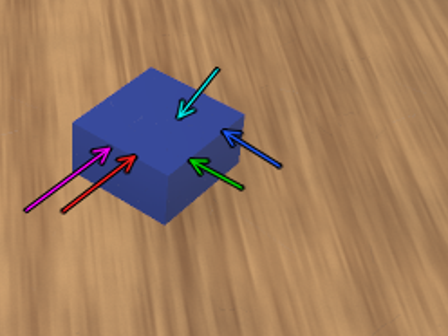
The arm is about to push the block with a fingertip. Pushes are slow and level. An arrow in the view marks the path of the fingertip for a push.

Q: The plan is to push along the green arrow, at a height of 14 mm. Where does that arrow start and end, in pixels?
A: From (241, 187) to (191, 160)

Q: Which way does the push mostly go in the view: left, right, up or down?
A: left

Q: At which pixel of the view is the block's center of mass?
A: (157, 143)

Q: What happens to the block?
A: It slides along with almost no turn.
